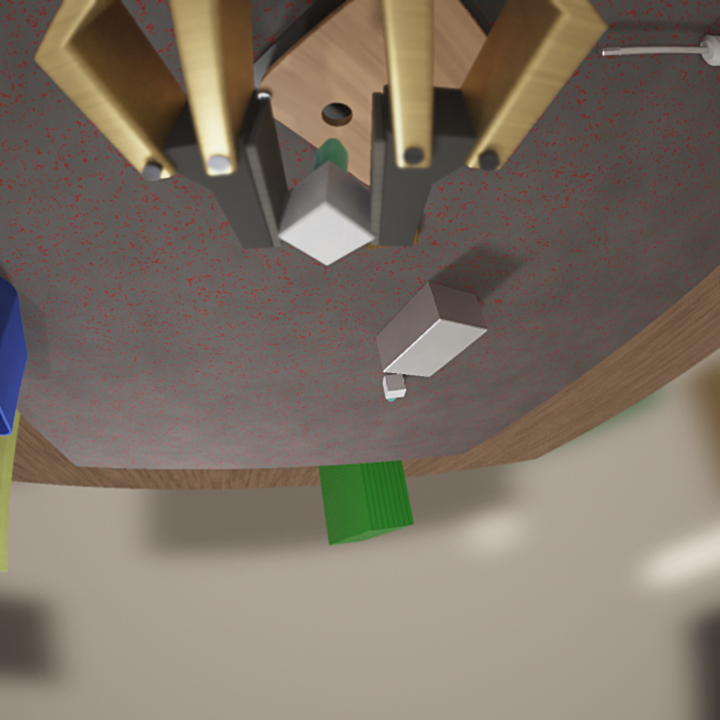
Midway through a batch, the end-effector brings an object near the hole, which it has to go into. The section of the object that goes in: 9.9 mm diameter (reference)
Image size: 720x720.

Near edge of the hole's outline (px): (337, 102)
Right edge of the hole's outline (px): (352, 115)
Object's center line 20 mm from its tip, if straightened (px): (329, 188)
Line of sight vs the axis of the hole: 35°
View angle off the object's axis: 36°
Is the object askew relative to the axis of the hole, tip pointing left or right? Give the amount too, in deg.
0°
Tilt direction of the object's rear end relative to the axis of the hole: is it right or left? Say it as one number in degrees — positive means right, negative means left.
0
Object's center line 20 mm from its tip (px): (329, 186)
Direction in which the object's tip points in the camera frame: [0.00, -0.92, 0.39]
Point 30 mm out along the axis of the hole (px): (333, 165)
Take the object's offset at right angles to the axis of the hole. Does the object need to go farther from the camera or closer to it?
Farther from the camera, by 9.3 mm.
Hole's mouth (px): (337, 114)
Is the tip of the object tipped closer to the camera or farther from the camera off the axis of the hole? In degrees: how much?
3° farther
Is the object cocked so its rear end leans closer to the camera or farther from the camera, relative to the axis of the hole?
Closer
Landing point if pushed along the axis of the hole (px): (336, 94)
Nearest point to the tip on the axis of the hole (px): (333, 166)
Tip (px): (332, 144)
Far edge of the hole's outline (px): (336, 126)
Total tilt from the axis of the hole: 3°
